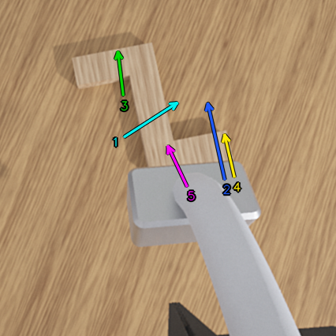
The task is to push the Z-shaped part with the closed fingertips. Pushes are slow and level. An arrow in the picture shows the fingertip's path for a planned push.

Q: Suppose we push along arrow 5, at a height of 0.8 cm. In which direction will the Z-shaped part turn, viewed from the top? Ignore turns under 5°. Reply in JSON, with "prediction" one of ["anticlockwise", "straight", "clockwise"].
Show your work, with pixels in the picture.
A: The push goes from (186, 186) to (168, 146).
In the picture, it goes mostly up.
The center of mass is at (150, 109).
The push's line passes through the center of mass.
Pushing up, through the center of mass, slides it with almost no turn.
Answer: {"prediction": "straight"}
